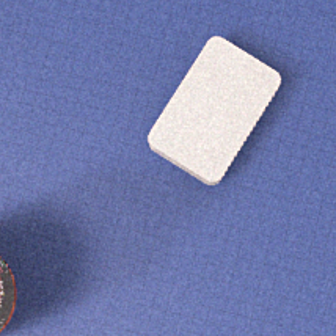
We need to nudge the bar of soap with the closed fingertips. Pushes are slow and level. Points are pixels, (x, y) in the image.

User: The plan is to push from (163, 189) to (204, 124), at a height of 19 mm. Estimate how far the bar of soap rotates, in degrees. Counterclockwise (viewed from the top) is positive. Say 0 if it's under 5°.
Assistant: 0
